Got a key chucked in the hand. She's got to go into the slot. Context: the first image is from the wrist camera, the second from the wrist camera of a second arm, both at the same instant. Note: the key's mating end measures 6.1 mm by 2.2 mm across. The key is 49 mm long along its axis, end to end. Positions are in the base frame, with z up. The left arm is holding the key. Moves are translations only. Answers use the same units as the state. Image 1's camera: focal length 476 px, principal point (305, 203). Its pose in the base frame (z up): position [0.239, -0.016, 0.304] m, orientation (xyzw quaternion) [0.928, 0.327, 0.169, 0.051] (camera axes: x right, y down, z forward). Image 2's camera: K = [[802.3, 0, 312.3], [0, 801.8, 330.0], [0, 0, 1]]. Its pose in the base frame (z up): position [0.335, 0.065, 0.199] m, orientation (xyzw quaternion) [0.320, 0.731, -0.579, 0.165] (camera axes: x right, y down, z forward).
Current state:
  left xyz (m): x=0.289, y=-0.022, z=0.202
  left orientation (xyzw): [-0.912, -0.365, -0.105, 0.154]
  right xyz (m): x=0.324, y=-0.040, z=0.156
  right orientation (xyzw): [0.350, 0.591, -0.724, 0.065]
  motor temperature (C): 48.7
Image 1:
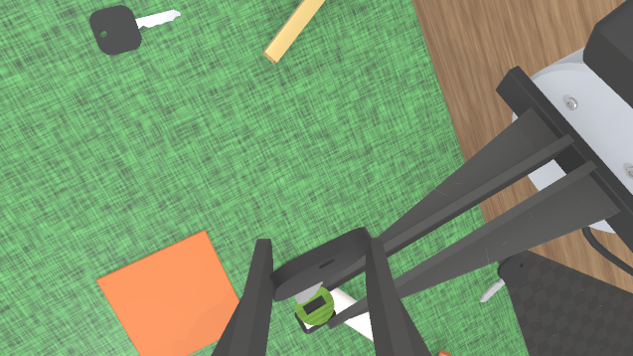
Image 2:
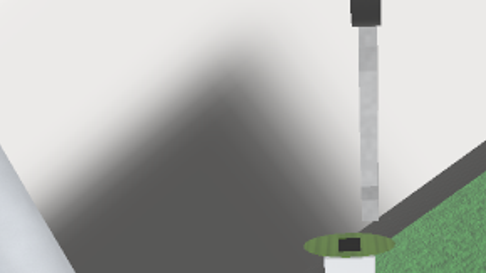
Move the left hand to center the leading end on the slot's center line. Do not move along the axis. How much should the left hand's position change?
x=0.003, y=0.001, z=0.002
